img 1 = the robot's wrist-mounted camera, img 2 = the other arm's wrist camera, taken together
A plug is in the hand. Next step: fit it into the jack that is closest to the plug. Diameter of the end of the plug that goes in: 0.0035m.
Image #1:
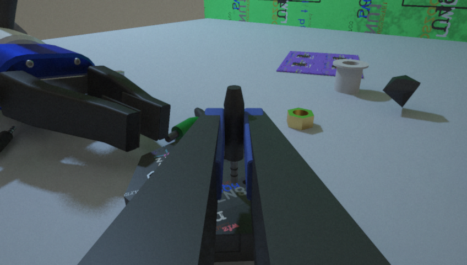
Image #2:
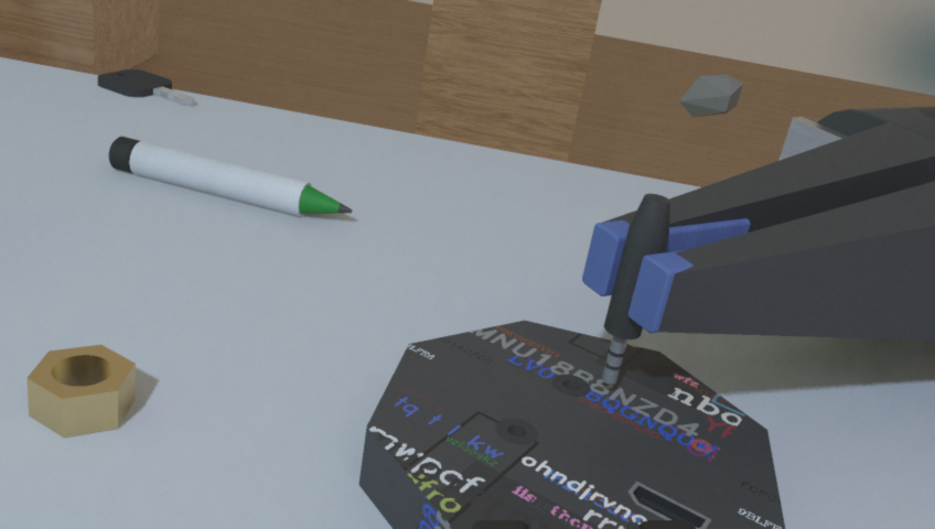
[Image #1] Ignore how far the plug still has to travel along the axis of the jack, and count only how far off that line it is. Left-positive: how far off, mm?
6.0 mm

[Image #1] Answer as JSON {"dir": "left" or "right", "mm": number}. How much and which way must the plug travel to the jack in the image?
{"dir": "right", "mm": 6.0}

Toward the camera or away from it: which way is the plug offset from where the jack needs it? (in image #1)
Toward
